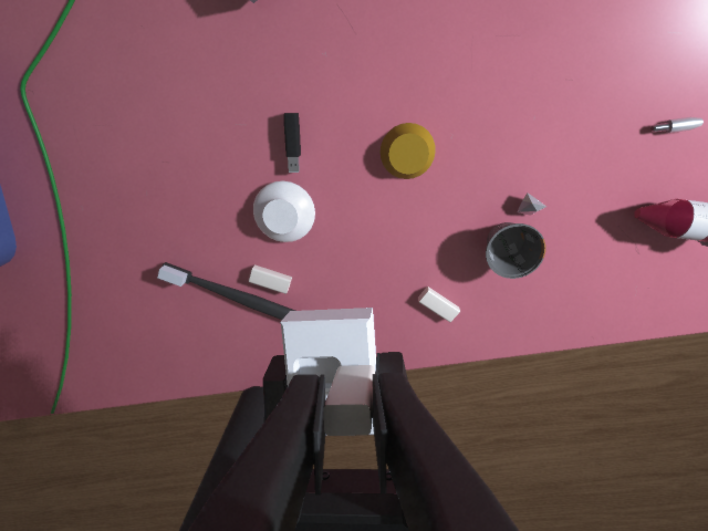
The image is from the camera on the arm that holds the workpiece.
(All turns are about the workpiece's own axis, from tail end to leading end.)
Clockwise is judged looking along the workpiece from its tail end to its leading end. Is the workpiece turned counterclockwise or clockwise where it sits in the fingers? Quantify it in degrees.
Counterclockwise, 3 degrees
